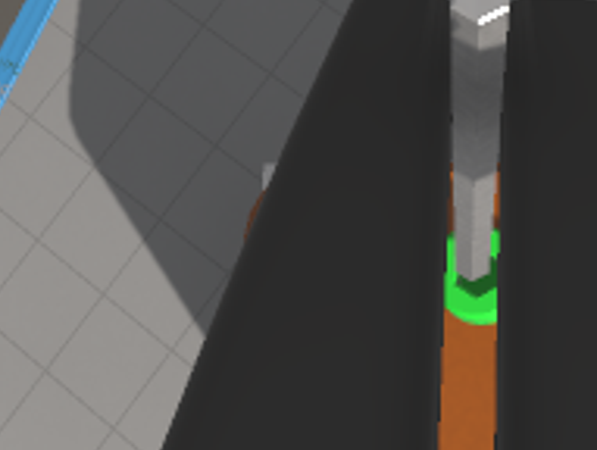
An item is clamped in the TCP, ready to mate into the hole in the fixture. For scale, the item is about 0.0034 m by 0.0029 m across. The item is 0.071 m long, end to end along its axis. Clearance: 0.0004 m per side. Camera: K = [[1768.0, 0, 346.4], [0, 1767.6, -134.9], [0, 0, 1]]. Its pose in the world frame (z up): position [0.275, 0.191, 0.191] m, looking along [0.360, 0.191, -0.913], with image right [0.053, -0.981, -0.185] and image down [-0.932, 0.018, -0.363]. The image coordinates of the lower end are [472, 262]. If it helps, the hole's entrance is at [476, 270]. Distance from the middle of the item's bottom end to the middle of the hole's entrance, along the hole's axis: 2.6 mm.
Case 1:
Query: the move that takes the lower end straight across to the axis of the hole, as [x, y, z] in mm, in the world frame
[-0.3, -0.1, 0.0]

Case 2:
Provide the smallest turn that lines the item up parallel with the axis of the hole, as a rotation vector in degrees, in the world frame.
[-7, -2, 0]

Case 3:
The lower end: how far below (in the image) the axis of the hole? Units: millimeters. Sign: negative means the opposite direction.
-0.3

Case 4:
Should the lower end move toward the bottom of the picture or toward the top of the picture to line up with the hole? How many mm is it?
0.3 mm down

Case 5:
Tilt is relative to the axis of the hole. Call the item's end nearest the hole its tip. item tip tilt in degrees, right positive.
-7

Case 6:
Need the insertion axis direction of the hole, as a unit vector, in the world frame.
[0.00, 0.00, -1.00]

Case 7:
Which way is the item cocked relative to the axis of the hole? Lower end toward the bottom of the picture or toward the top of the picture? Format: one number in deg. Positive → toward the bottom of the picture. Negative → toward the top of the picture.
2

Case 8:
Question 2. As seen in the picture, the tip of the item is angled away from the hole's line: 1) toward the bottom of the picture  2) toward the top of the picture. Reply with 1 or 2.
1

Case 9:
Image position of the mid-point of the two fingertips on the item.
[478, 42]

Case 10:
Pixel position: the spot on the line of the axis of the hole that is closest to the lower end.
[473, 266]

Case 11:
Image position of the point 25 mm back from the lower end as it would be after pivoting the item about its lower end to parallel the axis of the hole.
[431, 209]

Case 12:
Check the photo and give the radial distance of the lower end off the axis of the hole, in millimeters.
0.3
